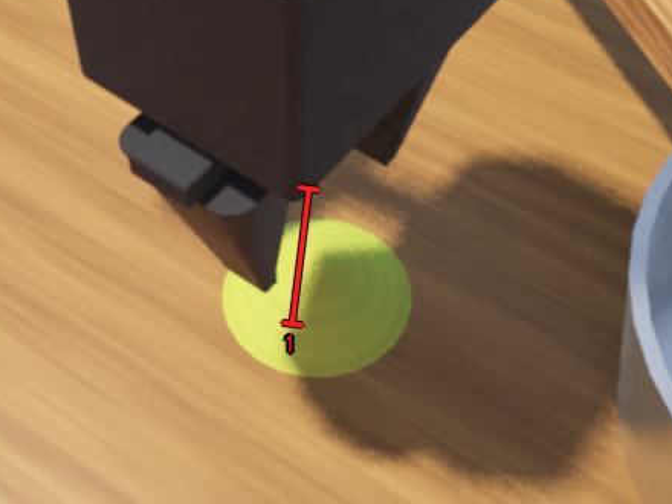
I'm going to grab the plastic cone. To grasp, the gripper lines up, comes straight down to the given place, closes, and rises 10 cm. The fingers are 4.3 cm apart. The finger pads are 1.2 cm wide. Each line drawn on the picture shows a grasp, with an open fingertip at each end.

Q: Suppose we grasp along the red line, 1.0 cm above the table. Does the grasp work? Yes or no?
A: No
